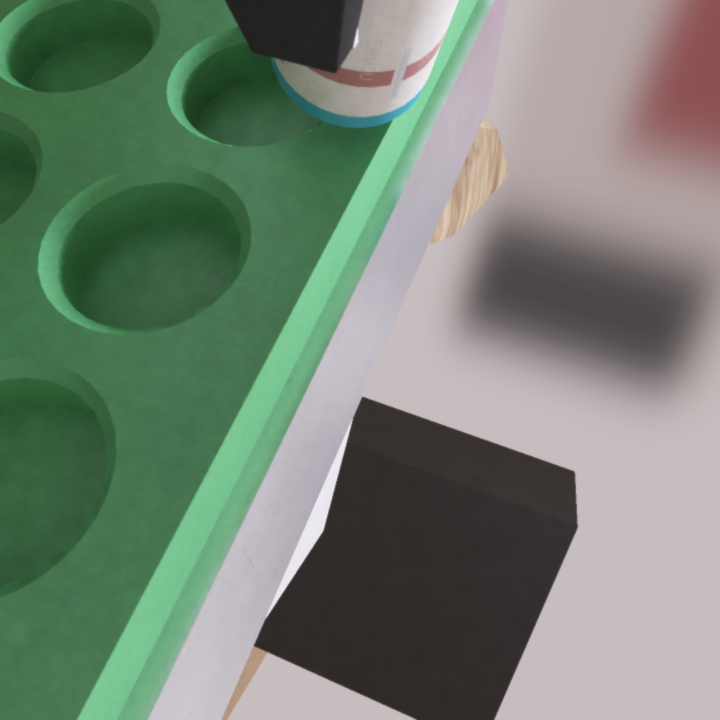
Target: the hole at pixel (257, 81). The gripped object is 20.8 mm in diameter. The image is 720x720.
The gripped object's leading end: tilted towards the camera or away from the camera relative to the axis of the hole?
away
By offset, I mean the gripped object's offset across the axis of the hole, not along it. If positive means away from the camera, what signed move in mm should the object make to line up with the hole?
+5 mm
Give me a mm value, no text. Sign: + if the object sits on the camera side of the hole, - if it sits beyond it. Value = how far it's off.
5
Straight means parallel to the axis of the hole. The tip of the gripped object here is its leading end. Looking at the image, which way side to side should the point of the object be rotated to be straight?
Right
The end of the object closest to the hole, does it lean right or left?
It leans left.
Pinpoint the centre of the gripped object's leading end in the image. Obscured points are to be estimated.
(349,64)
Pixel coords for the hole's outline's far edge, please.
(253,31)
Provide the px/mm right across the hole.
7.0
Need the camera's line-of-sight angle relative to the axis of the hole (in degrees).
52°
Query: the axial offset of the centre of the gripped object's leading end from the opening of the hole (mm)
4 mm
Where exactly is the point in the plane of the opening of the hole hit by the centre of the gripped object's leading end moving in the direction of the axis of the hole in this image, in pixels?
(350,92)
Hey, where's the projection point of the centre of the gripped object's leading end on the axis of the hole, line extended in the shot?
(251,52)
